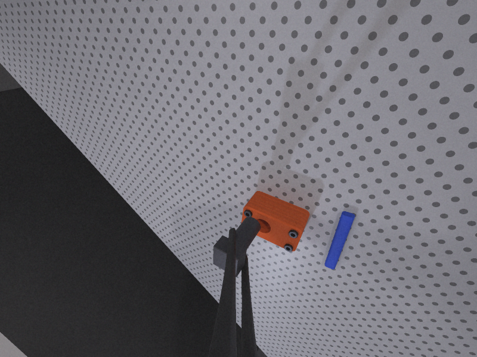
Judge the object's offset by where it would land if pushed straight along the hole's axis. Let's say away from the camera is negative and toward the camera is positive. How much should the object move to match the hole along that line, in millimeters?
-5.0 mm
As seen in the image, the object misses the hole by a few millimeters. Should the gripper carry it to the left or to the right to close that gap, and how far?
To the right, 7.1 mm
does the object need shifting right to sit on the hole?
yes
